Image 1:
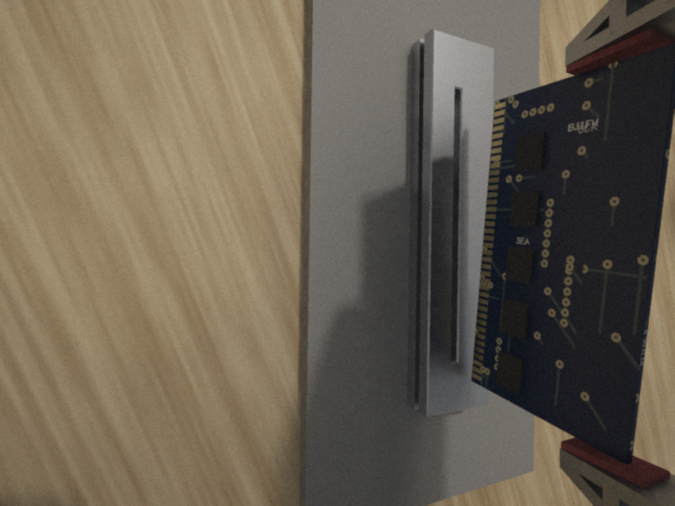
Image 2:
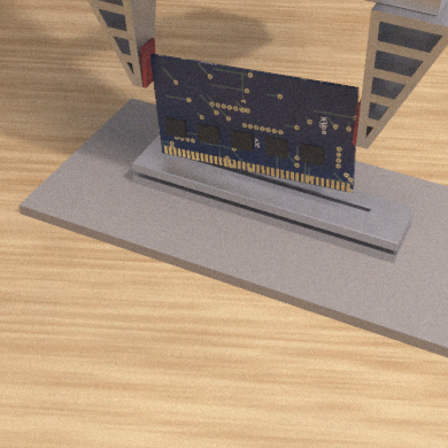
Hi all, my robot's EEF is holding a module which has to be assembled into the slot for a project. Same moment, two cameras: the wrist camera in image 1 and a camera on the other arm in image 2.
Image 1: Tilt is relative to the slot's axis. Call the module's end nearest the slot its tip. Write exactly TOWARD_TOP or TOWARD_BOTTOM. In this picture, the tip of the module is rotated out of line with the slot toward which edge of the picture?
TOWARD_TOP
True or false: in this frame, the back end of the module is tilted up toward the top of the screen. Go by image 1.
False
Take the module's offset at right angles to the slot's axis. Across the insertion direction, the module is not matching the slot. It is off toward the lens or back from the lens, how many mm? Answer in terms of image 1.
Back from the lens, 5 mm.
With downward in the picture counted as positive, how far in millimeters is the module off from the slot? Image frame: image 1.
+6 mm
